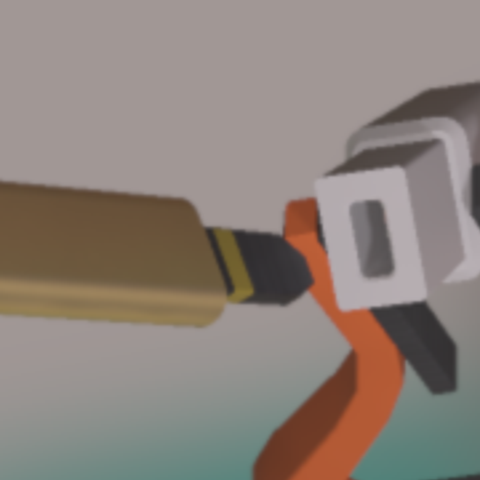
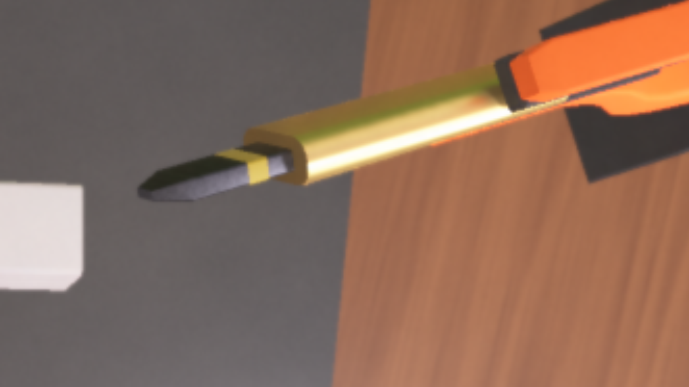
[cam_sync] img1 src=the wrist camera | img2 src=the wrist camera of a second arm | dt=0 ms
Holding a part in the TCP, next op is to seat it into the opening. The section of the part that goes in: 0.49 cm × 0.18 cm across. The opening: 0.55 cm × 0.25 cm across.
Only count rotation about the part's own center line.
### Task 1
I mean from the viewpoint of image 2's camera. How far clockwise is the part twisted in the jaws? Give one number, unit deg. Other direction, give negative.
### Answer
21
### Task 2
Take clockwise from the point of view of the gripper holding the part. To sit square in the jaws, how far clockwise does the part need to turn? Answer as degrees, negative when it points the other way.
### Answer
21
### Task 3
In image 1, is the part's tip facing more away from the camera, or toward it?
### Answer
Away
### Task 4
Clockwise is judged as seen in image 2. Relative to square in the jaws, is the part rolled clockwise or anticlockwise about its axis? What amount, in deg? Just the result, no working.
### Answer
Clockwise, 21°
